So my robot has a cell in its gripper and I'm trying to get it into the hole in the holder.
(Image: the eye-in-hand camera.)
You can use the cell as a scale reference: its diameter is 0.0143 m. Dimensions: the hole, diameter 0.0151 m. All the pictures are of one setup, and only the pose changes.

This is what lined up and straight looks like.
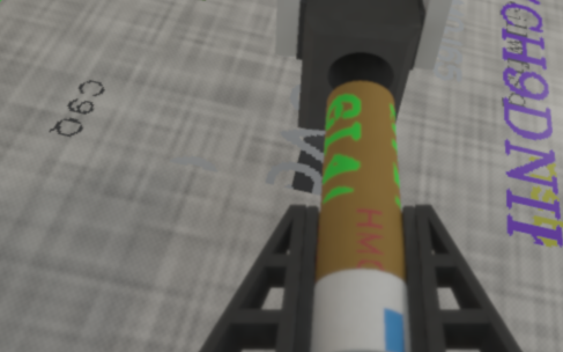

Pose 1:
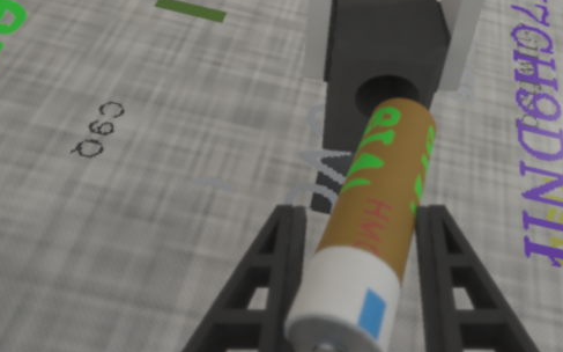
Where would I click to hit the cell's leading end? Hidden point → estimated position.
(403,124)

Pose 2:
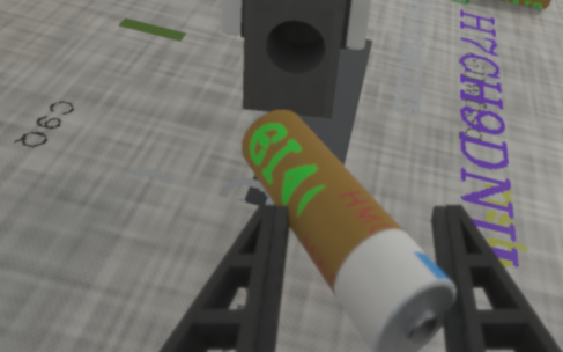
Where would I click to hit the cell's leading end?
(272,138)

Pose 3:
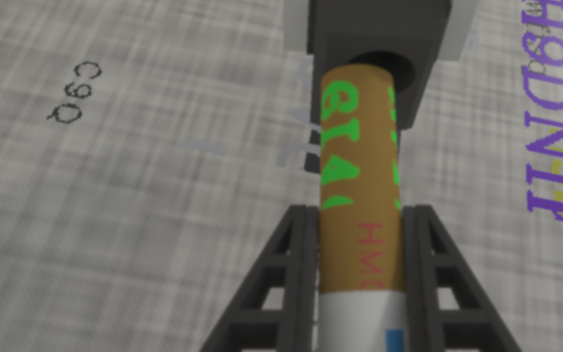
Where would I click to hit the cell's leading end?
(357,80)

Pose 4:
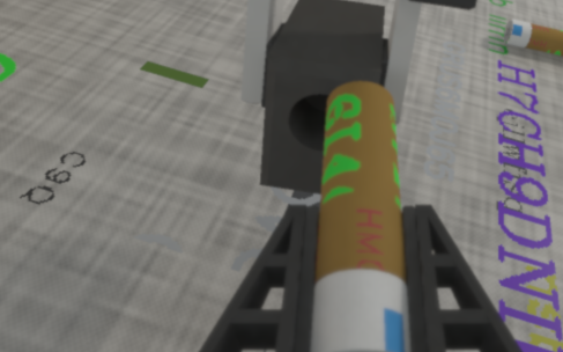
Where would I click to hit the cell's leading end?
(360,103)
